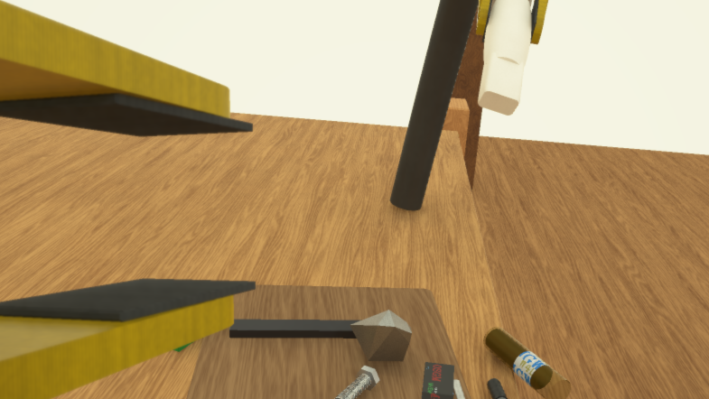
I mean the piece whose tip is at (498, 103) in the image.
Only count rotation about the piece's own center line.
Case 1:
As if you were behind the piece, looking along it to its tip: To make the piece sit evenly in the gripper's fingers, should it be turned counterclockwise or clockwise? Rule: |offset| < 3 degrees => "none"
Clockwise
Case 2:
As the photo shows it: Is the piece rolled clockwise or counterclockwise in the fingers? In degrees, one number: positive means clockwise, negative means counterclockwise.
12
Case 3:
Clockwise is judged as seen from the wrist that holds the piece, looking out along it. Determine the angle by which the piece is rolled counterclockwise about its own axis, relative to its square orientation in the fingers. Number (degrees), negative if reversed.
12
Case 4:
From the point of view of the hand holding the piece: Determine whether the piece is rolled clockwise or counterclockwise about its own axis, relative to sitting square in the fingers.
Counterclockwise
